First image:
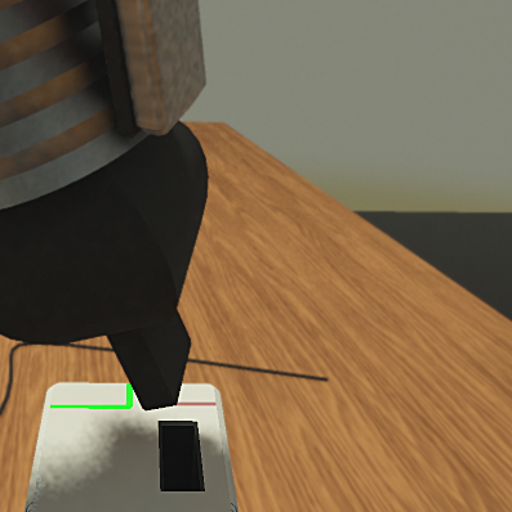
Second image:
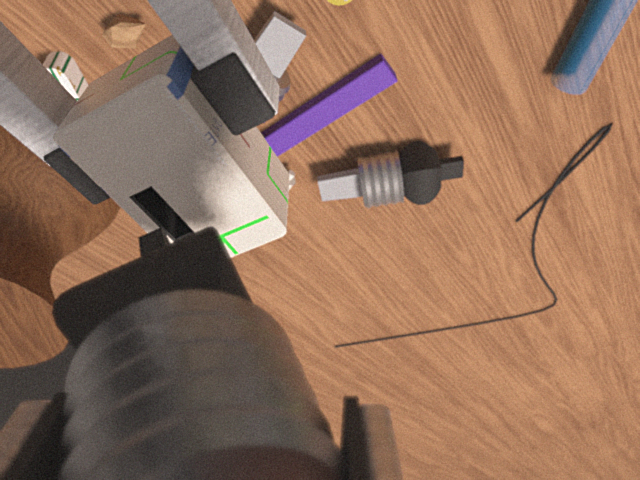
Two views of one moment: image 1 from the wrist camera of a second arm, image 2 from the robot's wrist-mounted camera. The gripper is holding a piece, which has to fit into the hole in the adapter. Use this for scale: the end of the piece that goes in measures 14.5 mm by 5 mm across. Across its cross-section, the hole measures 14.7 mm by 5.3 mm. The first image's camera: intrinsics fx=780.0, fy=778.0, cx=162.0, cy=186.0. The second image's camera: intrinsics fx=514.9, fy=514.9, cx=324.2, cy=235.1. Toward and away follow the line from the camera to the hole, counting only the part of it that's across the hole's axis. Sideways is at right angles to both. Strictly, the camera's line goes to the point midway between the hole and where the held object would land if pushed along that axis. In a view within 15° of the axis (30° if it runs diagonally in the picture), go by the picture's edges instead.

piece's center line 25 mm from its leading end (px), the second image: (179, 329)
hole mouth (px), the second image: (163, 215)

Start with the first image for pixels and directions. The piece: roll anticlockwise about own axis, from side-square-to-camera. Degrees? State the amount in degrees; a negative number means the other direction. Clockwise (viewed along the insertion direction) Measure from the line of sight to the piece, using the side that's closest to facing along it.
-26
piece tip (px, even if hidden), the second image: (165, 257)
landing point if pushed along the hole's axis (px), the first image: (167, 443)

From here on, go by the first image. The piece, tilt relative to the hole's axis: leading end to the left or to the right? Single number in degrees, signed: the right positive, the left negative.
23

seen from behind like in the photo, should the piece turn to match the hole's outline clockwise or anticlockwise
anticlockwise

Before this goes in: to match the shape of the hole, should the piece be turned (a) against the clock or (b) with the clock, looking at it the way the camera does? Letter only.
a
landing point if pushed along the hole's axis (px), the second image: (176, 219)
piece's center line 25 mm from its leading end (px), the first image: (103, 236)

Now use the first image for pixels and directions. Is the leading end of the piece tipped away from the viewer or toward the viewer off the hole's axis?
away

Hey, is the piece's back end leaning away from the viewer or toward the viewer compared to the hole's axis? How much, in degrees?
3 deg toward
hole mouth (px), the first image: (180, 453)

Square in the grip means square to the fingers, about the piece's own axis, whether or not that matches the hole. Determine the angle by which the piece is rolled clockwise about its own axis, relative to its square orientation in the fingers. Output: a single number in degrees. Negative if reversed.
-19
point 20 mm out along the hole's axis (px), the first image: (184, 339)
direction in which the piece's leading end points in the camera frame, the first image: [0.37, 0.86, 0.36]

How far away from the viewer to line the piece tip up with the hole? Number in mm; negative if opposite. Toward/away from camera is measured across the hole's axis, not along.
-2.3
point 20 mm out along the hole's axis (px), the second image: (141, 280)
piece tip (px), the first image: (169, 376)

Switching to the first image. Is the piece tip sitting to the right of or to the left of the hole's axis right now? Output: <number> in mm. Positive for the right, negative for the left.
-2.0

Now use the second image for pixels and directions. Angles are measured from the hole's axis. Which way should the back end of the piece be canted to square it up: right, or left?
It should be canted left.

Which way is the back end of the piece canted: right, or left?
It's canted right.
